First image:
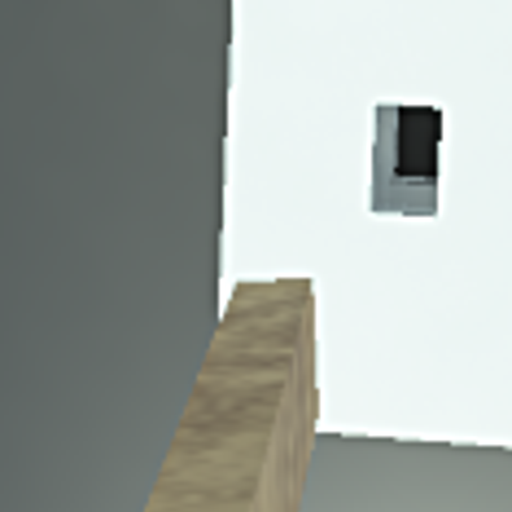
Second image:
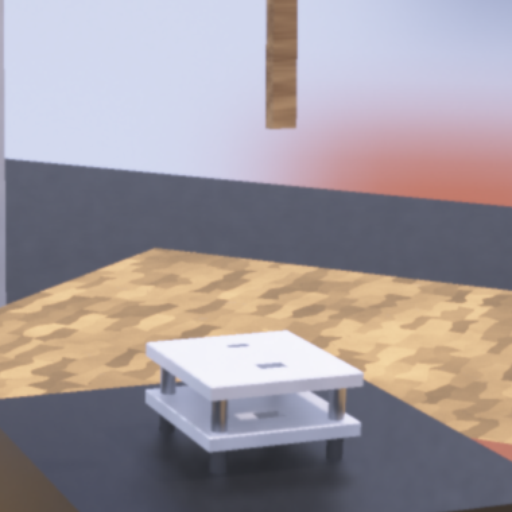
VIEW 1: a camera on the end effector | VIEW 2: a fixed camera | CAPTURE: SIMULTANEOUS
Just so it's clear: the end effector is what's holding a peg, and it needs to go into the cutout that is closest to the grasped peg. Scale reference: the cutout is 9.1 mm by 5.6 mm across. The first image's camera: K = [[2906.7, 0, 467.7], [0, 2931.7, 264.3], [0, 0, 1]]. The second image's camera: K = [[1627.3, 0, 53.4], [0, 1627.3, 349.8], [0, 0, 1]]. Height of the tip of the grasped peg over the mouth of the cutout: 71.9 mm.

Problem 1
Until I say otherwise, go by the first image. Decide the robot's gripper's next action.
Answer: Swing the peg's rear end 4° left, pivoting on its tip. Turn it 6° clockwise, as seen from its rear end. Then guide it straight in.
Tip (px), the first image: x=277, y=347
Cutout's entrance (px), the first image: x=405, y=160
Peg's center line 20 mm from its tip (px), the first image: x=252, y=434
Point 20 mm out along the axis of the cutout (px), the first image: x=379, y=199
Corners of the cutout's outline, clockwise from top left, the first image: x=375, y=102, x=442, y=107, x=436, y=217, x=369, y=212
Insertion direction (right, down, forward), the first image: [0.08, -0.18, 0.98]
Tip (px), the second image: x=280, y=128
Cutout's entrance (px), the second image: x=270, y=365
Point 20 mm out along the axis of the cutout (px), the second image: x=273, y=301
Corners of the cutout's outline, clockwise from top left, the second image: x=253, y=364, x=280, y=361, x=288, y=366, x=261, y=369
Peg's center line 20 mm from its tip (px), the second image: x=281, y=58
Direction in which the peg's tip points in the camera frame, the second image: [0.02, 0.98, 0.19]
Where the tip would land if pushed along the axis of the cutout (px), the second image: x=271, y=365
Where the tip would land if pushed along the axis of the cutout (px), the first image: x=403, y=161
